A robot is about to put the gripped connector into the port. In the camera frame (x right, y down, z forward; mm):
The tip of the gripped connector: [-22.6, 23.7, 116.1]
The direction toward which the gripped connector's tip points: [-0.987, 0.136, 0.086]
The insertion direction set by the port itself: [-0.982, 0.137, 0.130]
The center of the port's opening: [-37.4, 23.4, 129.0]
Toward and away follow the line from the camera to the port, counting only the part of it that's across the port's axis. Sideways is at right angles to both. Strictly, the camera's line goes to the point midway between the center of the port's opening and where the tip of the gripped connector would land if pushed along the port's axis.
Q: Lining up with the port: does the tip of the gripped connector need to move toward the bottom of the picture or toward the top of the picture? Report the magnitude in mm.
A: 4.1 mm up

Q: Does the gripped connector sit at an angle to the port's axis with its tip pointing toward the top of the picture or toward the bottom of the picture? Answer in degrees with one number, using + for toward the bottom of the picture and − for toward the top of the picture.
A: 0

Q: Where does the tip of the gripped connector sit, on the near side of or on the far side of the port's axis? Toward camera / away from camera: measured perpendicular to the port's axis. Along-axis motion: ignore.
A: Near side

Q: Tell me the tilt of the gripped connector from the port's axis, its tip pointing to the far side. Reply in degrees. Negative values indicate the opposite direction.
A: -3
